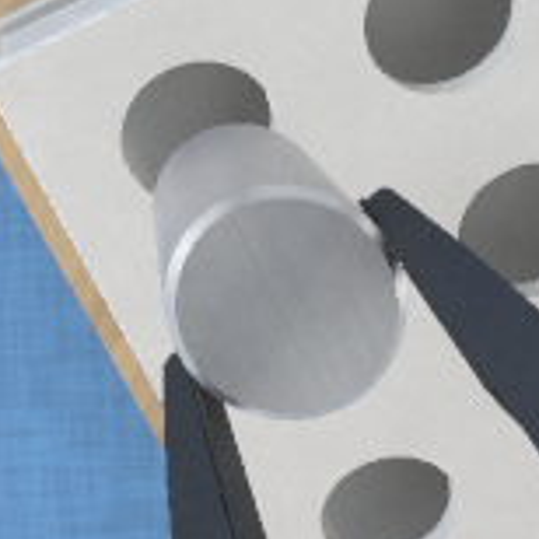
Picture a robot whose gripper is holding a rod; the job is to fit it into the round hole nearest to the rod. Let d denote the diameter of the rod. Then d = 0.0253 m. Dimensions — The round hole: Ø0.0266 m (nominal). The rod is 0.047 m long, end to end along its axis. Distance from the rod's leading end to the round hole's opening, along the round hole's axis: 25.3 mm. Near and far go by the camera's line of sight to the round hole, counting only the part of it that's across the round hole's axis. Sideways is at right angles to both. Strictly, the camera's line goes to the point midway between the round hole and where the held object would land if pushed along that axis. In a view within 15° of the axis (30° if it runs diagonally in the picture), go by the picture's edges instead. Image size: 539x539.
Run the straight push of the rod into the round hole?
Not yet. Tilt the rod's tail end 17° farther from the camera, pivoting on its tip. Shift the rod 0.5 mm closer to the camera. Then slide it straight in.
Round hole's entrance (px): [199, 135]
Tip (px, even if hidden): [239, 208]
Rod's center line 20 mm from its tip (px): [255, 241]
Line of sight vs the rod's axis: 13°
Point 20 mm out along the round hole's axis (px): [227, 189]
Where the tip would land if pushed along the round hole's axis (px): [202, 137]
